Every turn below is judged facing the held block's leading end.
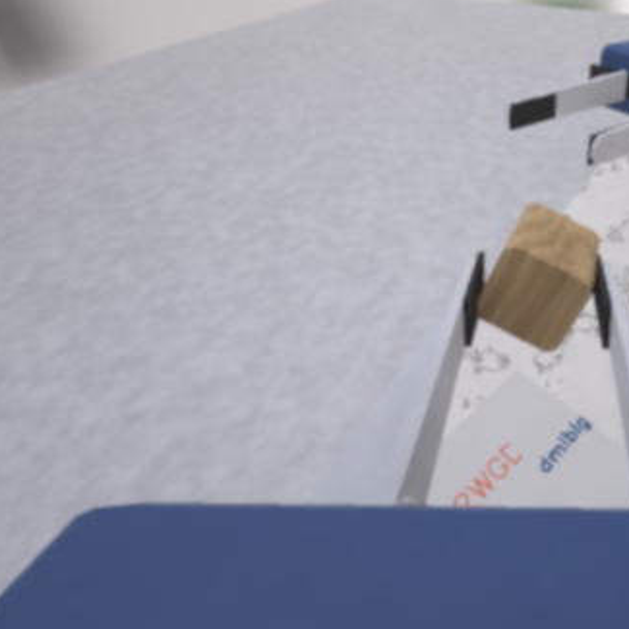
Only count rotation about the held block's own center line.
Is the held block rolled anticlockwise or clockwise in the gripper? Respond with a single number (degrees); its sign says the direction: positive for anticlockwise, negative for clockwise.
25
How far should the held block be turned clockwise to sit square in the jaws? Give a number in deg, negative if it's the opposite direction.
25
